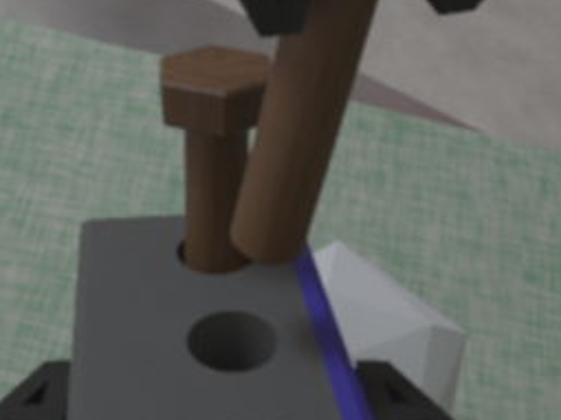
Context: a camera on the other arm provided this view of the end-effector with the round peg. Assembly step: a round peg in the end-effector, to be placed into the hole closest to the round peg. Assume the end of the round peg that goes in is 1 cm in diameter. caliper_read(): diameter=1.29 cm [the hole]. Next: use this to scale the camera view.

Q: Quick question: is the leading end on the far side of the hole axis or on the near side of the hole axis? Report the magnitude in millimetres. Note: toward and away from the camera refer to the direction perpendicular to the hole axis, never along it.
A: Far side, 1.4 mm
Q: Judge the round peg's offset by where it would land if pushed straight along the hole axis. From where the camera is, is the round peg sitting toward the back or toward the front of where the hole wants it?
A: back
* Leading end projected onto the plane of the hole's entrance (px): (261, 334)
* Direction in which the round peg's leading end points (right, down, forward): [-0.20, 0.87, 0.45]
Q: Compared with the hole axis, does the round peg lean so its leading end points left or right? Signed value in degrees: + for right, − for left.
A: -11
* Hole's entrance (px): (232, 340)
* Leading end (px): (265, 248)
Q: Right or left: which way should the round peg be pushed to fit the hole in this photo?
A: It should be pushed to the left.
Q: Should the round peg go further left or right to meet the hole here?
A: left
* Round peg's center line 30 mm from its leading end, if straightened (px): (273, 36)
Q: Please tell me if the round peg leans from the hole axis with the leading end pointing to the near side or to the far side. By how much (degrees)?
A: Far side, 1°
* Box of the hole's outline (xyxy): [186, 310, 278, 372]
